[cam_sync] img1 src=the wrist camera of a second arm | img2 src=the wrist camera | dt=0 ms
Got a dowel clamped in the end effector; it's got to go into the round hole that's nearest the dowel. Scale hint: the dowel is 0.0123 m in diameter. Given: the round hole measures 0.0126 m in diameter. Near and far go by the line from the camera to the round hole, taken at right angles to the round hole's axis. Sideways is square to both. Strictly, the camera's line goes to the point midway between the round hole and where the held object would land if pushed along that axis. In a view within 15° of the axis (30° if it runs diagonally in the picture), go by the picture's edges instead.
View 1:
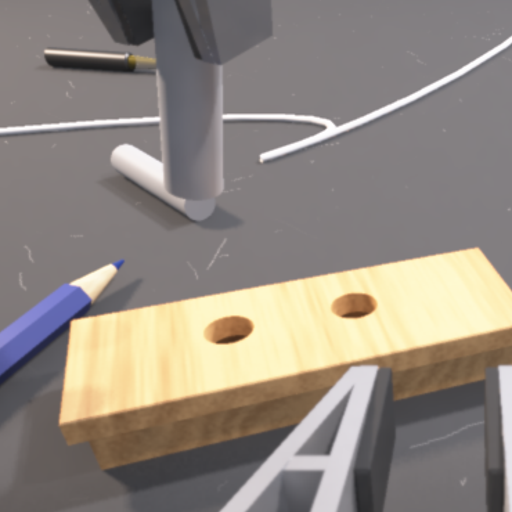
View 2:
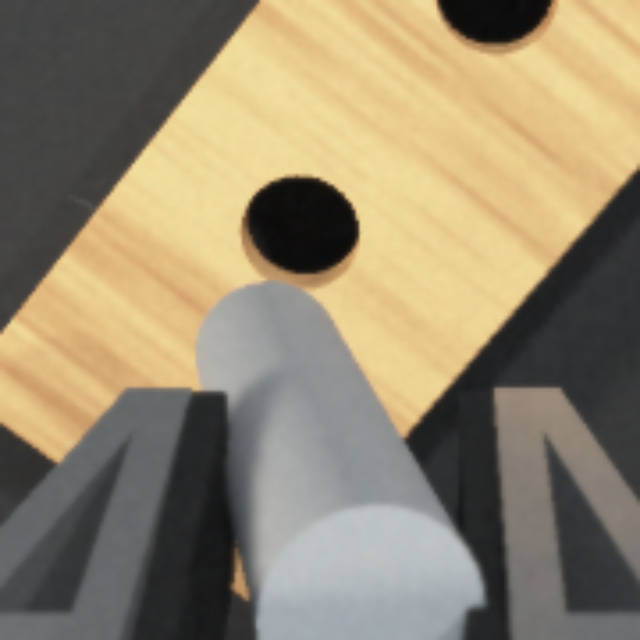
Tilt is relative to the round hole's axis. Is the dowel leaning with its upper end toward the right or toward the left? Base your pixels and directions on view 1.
Its upper end is leaning toward the right.
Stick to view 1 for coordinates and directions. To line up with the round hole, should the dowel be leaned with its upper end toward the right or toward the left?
Its upper end should be leaned toward the left.
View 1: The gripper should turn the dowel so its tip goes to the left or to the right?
So the tip goes to the right.
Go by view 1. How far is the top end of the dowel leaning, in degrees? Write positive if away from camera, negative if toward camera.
-6°
